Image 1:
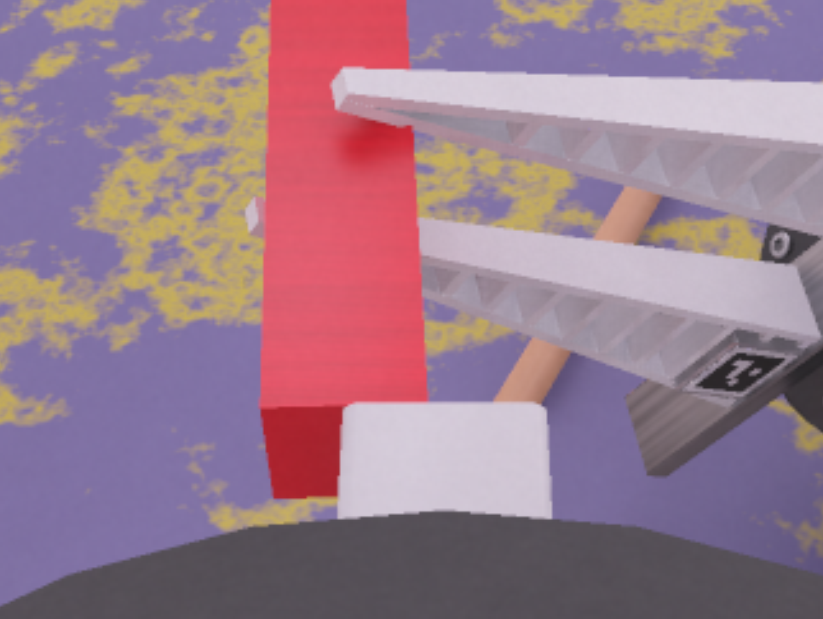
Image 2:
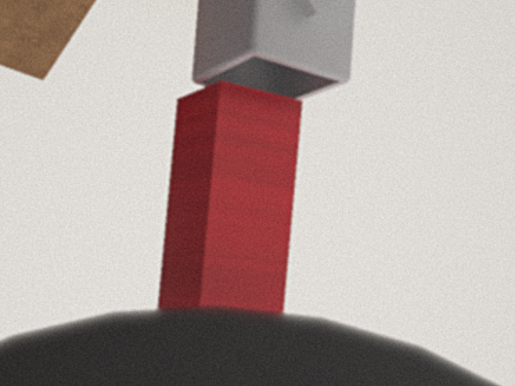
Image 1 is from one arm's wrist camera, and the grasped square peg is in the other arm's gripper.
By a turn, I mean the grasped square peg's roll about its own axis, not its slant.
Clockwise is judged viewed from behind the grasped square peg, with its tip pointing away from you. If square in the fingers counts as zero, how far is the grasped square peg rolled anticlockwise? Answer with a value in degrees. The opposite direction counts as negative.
-29
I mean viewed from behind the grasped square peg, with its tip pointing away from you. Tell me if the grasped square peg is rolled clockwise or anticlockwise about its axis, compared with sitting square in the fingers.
Clockwise
